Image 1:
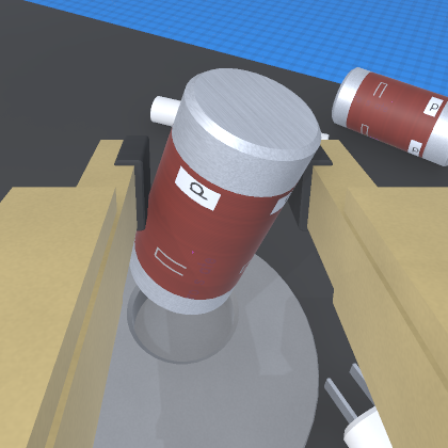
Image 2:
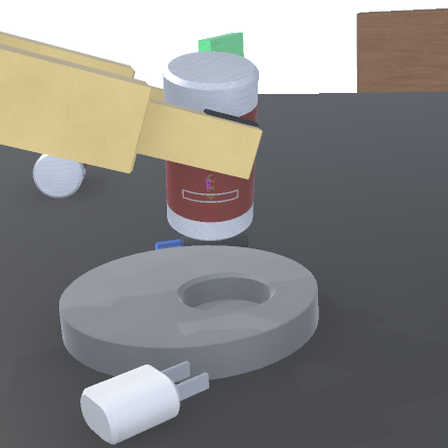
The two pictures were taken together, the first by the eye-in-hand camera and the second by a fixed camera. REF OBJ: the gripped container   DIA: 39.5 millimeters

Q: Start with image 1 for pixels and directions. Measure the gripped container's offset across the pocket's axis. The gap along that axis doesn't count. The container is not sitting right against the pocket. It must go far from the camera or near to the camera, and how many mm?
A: Far from the camera, by 5.6 mm.
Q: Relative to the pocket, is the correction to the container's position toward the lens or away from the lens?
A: Away from the lens
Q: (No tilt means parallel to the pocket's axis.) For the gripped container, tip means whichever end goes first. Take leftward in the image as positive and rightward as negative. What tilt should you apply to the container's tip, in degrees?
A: -17°
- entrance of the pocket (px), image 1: (182, 308)
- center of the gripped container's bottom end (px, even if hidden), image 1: (181, 267)
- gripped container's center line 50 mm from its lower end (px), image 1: (226, 170)
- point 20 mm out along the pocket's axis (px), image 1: (182, 280)
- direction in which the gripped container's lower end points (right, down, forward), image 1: [-0.29, 0.75, 0.60]
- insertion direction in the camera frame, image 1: [0.00, 0.77, 0.63]
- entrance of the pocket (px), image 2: (225, 290)
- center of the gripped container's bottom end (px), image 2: (209, 218)
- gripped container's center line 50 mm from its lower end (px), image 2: (210, 121)
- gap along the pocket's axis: 36.3 mm
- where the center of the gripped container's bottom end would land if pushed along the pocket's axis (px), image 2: (214, 291)
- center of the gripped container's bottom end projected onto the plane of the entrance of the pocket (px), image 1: (182, 320)
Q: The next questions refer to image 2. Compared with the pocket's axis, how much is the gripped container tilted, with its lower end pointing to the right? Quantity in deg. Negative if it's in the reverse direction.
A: -3
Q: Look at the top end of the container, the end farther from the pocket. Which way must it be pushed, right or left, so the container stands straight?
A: Left
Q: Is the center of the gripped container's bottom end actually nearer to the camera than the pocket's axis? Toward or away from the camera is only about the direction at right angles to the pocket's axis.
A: yes
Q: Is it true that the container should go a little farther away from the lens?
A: Yes
